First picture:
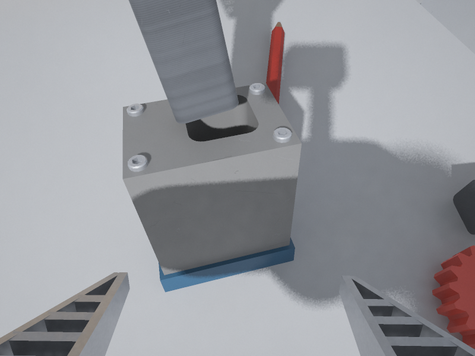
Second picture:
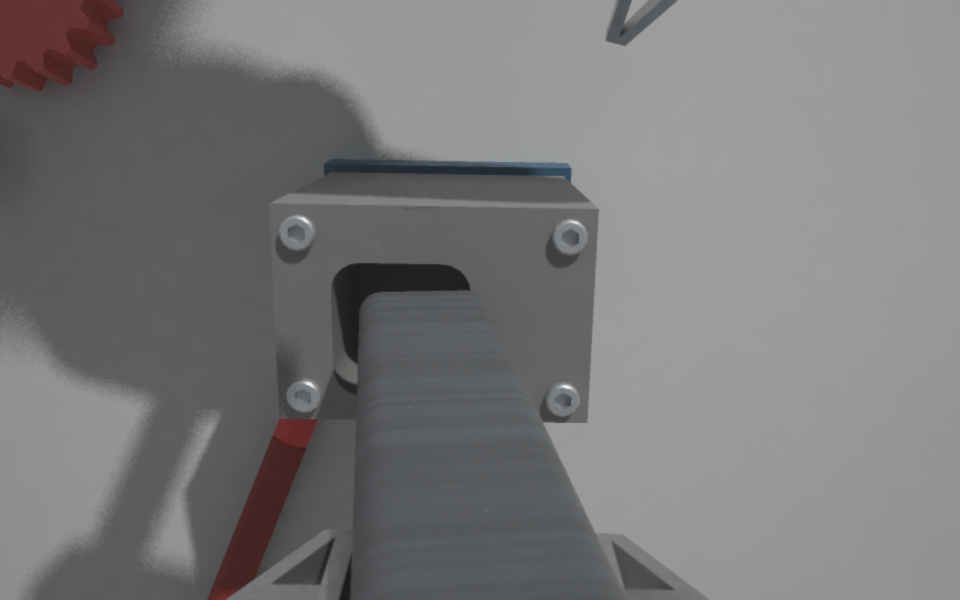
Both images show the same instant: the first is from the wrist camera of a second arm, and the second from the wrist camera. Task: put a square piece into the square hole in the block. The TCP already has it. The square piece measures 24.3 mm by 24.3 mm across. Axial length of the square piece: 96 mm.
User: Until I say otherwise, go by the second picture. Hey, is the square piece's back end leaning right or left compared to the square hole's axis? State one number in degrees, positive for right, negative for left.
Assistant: 8
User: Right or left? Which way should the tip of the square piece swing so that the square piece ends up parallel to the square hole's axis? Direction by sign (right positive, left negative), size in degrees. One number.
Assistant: 8
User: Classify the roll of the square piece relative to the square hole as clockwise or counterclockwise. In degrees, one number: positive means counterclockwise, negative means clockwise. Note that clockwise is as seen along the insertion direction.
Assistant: 0
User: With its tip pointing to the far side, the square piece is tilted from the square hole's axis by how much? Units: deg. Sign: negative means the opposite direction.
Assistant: -1
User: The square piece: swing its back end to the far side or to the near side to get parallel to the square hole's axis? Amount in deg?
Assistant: Near side, 1°
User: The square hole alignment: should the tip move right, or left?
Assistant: Left
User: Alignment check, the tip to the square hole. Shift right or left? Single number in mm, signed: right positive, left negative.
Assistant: -5.5
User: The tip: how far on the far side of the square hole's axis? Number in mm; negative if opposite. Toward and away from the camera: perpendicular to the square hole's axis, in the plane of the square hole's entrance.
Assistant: 0.5
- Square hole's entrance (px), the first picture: (219, 116)
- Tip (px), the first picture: (203, 100)
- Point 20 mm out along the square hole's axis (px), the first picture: (214, 70)
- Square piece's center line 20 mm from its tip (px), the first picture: (188, 50)
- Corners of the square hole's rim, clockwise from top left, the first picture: (181, 103), (244, 92), (262, 130), (190, 144)
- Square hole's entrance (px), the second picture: (401, 331)
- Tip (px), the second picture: (424, 352)
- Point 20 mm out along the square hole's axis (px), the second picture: (390, 363)
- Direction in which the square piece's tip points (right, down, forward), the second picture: [-0.13, -0.30, 0.95]
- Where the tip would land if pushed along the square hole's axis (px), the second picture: (426, 340)
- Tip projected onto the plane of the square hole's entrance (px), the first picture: (206, 115)
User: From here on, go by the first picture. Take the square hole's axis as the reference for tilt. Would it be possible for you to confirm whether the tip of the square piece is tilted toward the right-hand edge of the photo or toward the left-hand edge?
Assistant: It is tilted toward the right-hand edge.
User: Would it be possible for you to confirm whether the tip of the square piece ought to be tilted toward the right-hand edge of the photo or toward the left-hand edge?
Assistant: It ought to be tilted toward the left-hand edge.
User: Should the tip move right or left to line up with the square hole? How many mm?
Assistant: Right, 5.3 mm
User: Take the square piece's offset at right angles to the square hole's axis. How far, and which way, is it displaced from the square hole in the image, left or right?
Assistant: 5.3 mm left
